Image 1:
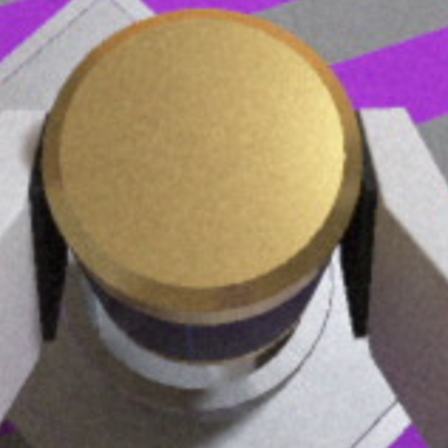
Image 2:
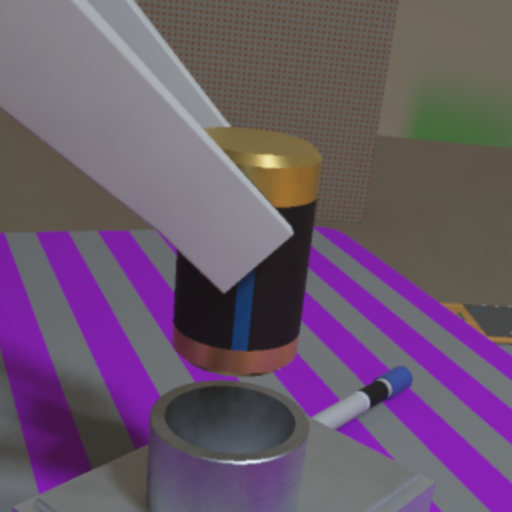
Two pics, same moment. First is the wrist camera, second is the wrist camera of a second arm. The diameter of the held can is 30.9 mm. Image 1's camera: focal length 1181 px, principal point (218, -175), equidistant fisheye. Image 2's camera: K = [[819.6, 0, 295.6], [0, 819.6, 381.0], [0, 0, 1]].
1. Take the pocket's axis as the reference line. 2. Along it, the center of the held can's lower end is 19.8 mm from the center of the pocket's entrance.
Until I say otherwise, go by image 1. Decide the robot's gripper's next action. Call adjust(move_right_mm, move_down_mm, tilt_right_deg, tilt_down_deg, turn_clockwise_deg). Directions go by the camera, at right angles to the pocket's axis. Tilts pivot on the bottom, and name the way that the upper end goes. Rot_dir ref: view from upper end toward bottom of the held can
adjust(-1.4, -0.7, 0, 0, 0)
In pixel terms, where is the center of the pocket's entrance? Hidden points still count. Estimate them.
(195, 277)
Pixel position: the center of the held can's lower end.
(205, 256)
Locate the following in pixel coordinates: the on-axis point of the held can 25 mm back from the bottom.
(203, 214)
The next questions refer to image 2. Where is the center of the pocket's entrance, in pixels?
(230, 417)
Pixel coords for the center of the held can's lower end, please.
(234, 351)
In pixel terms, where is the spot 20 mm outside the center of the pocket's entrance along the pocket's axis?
(237, 348)
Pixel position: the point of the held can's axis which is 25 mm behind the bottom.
(243, 255)
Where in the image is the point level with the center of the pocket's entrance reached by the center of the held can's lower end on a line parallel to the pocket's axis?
(228, 420)
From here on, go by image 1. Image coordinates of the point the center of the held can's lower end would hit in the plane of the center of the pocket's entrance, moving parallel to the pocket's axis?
(205, 282)
